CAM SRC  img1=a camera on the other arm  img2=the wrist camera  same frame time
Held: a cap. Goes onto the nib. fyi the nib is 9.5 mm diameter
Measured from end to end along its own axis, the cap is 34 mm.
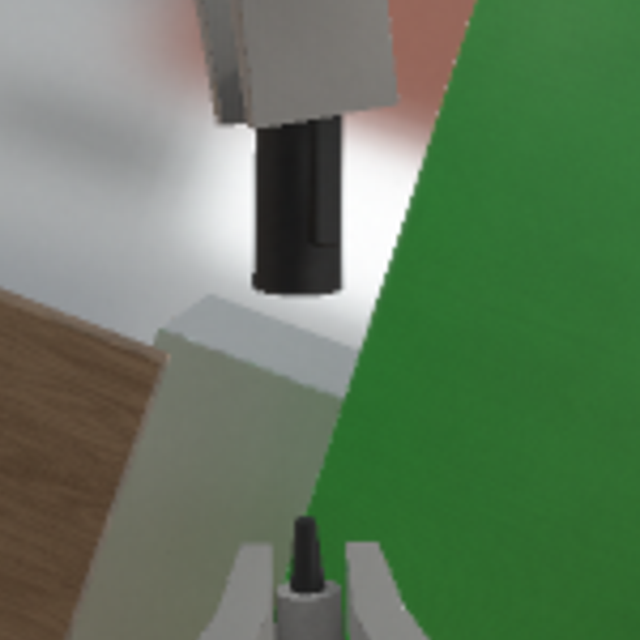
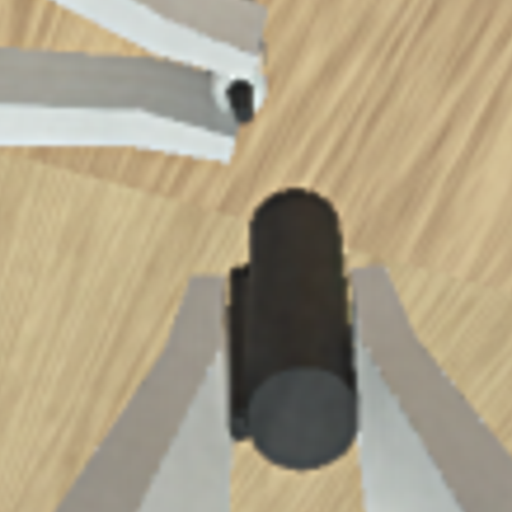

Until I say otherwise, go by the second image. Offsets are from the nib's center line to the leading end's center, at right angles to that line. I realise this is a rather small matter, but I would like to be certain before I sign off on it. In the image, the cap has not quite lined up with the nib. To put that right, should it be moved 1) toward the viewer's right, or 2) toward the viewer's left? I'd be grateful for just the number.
2

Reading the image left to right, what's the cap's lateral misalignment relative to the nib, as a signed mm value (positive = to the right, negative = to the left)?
+4 mm

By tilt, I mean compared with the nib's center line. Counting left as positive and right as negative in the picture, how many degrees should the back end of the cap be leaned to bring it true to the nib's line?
-5.2°

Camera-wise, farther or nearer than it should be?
Farther
